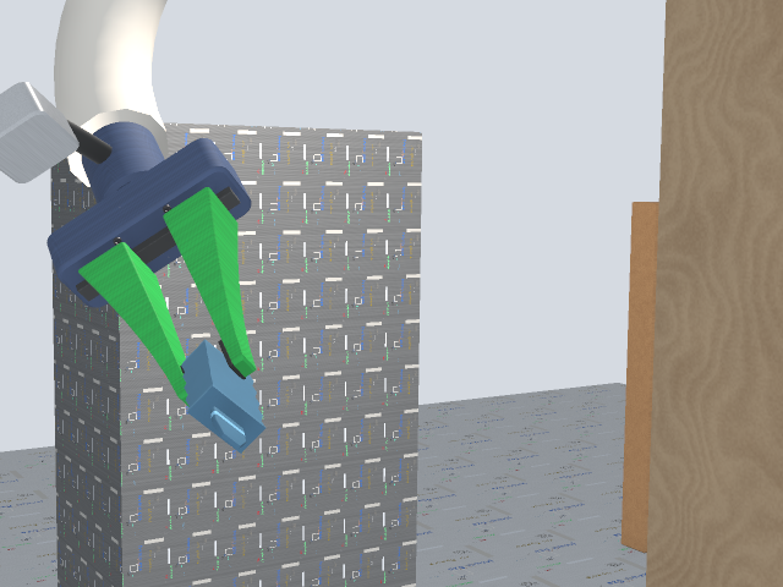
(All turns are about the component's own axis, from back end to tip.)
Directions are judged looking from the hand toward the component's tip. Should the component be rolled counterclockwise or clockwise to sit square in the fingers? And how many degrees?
13° counterclockwise
